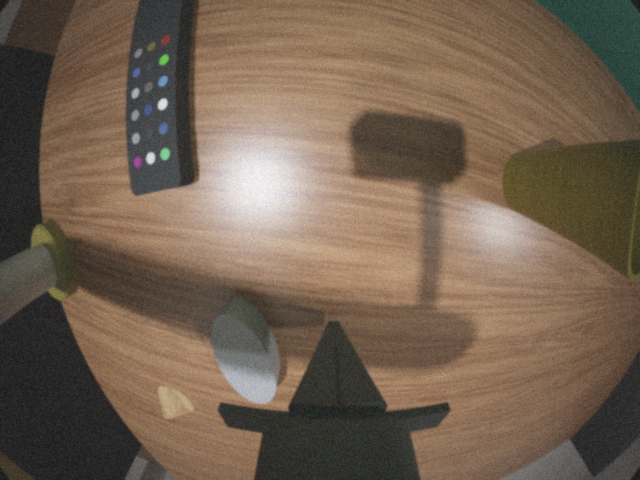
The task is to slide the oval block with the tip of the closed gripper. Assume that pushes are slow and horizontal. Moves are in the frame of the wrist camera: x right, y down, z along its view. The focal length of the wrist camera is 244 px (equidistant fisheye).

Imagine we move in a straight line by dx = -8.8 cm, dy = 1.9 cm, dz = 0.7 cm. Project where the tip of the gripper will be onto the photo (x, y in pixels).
(217, 341)

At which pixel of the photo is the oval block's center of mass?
(248, 356)

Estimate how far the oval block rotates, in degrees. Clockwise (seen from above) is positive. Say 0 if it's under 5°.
-51

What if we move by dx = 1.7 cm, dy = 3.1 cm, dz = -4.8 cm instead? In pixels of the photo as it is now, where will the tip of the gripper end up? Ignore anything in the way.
(367, 403)
